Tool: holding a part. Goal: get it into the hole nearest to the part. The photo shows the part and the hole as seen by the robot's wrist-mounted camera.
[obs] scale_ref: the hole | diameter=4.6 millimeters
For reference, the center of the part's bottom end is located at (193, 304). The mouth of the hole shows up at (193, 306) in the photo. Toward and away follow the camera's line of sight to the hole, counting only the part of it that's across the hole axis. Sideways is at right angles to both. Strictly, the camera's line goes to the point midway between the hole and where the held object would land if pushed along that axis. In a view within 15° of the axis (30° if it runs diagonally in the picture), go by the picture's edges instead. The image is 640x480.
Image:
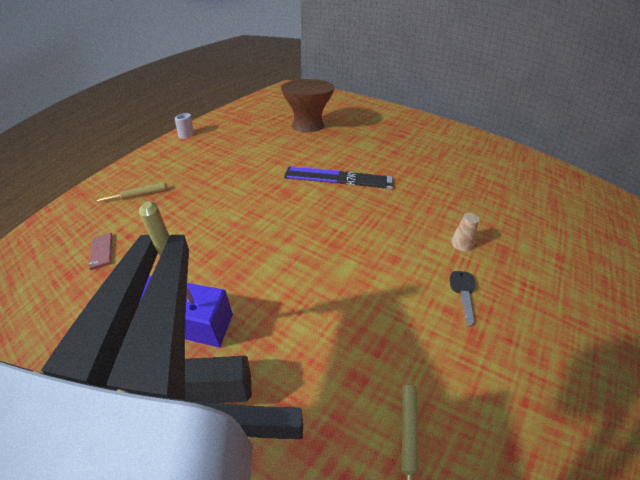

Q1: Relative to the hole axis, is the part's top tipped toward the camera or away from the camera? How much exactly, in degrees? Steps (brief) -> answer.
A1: If it were straight, the part would be seen about 41° from end-on
It's seen about 33° from end-on
Its top leans 41 - 33 = 8° toward the camera, so its tip points away from the camera
=> Toward, 8 degrees
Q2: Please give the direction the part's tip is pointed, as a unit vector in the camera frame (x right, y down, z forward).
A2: [-0.04, 0.64, 0.77]
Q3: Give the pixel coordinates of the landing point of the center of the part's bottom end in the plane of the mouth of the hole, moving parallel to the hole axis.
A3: (194, 306)
